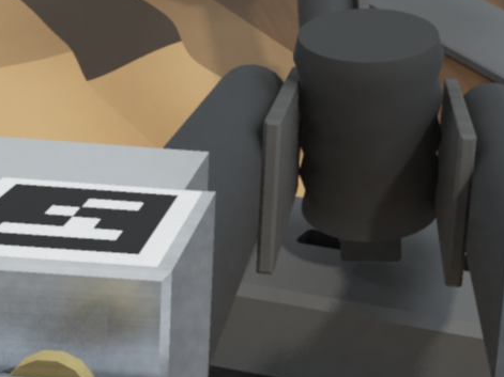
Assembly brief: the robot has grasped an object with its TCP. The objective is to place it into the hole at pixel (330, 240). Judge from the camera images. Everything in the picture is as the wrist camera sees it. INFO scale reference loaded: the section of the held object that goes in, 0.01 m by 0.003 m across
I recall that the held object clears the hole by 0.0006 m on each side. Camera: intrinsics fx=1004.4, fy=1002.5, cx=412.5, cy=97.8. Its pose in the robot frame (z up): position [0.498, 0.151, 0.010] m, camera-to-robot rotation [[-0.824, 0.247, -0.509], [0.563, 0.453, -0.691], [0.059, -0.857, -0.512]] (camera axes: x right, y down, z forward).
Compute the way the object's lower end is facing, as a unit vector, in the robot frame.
[-0.03, 0.04, -1.00]

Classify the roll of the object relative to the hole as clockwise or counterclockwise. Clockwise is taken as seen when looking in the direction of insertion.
Counterclockwise

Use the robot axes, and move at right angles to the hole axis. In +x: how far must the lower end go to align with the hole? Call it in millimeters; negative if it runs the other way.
3

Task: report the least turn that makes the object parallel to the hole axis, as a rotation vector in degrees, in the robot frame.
[-2, -2, 0]

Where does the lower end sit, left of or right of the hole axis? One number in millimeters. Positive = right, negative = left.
7

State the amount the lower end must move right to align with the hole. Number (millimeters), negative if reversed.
-7

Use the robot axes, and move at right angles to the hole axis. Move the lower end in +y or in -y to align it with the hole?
-y

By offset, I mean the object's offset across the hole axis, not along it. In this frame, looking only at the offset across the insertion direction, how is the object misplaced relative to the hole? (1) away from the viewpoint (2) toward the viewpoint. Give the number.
2

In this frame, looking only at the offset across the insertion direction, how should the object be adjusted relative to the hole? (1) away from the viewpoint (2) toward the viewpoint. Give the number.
1
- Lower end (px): (371, 255)
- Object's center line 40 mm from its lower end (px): (368, 42)
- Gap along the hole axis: 2 mm
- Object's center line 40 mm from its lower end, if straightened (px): (381, 44)
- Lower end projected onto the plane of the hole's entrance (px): (370, 263)
